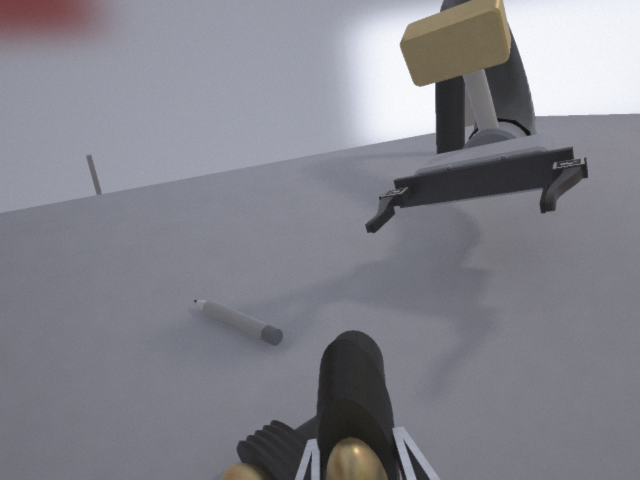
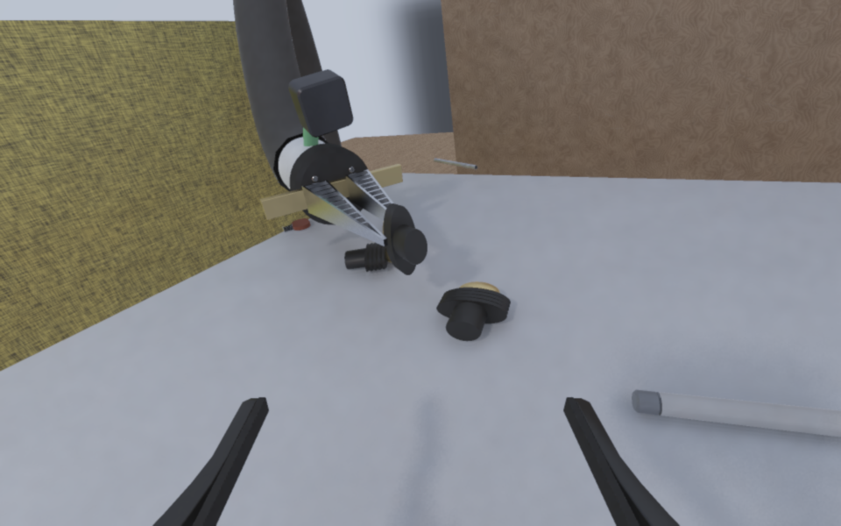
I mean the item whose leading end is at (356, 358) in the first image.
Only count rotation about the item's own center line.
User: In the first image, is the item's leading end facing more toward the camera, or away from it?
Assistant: Away

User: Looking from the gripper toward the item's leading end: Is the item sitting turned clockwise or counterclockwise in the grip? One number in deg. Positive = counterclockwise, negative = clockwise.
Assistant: 5.1

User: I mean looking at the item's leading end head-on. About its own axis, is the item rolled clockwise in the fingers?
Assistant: Yes

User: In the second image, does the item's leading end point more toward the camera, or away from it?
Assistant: Toward
